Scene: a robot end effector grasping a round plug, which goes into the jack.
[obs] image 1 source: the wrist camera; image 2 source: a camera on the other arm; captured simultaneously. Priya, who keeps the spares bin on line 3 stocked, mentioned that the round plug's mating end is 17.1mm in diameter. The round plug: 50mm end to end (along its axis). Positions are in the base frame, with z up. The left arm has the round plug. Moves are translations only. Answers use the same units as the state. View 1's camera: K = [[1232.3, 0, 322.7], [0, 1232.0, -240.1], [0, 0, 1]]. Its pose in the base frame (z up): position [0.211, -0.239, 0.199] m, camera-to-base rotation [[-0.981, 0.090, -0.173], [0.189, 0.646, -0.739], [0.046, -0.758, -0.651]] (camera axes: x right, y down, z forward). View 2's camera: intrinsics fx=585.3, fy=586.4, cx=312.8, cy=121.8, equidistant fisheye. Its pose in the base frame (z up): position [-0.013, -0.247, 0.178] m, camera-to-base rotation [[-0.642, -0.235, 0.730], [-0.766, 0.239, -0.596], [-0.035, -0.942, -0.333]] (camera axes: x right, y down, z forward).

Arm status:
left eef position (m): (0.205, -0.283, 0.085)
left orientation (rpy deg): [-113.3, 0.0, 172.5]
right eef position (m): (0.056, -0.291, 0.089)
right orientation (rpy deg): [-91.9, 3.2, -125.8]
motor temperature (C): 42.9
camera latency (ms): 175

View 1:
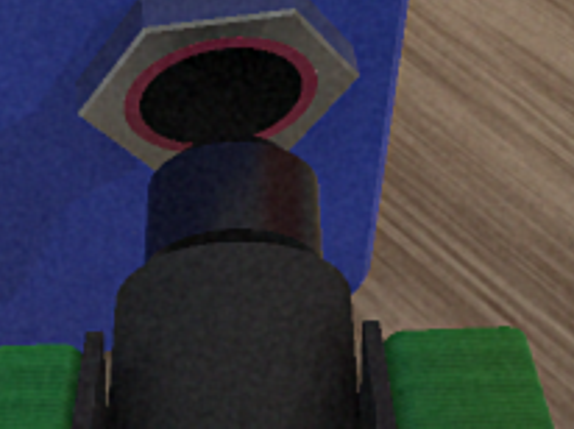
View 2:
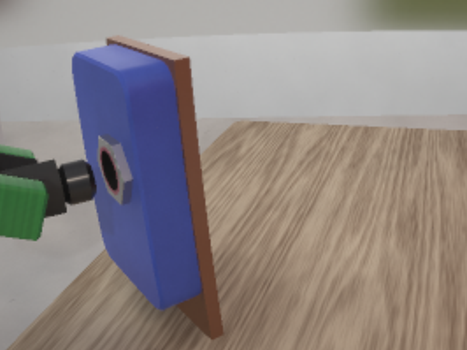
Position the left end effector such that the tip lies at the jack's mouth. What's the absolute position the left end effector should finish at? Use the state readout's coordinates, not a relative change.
(0.205, -0.291, 0.086)

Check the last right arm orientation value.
[-91.9, 3.2, -125.8]
